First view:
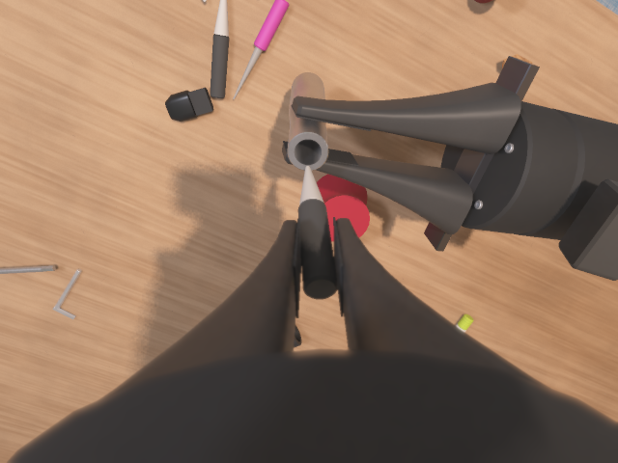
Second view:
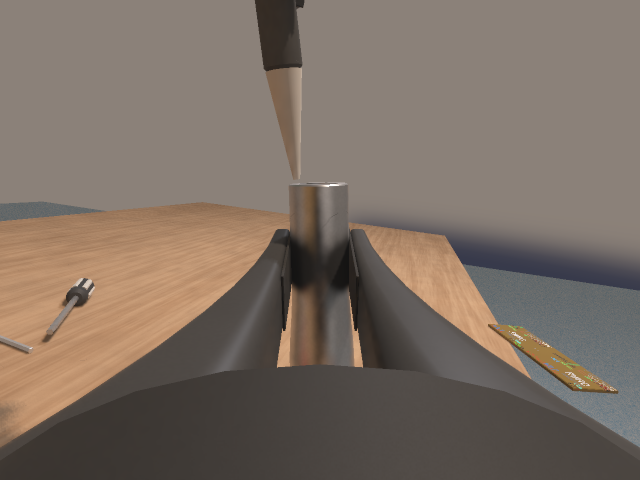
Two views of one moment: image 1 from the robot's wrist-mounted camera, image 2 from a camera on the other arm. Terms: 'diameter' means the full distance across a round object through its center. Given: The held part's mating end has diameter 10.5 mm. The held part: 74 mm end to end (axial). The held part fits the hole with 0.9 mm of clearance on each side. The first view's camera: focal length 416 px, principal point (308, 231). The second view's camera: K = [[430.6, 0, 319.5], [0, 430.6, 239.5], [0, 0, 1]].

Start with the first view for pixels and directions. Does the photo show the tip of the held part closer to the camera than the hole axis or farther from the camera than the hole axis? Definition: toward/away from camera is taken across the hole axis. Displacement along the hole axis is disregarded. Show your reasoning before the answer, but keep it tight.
The first view: leading end at (307, 167), hole at (307, 152)
The second view: leading end at (296, 179), hole at (318, 183)
Let g be the gap along the axis, d the offset away from the first view's camera, and s the offset to the right in the first view
s ≈ -0.1 mm
In the first view it looks 6.9 mm out along the axis: 0.39 g + 0.92 d = 6.9
In the second view it looks 1.5 mm out along the axis: 1.0 g - 0.01 d - 0.04 s = 1.5
Solving: g = 1.6 mm, d = 6.8 mm
Answer: farther
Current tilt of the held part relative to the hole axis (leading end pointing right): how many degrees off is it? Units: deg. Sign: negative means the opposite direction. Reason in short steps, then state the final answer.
Leading end at (307, 167)
50 mm back along its center line: (315, 239)
If it were straight, that would be at (307, 228)
The difference has a component of 7.8 px right
At about 2.82 px/mm, that's 7.8 / 2.82 = 2.8 mm
Its tail end leans asin(2.8 / 50) = 3° that way, so its leading end points left
Answer: -3
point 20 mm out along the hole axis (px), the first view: (308, 171)
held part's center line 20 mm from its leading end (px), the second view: (288, 111)
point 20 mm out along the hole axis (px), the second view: (317, 116)
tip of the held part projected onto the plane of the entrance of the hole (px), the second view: (296, 184)
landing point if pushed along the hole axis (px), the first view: (307, 166)
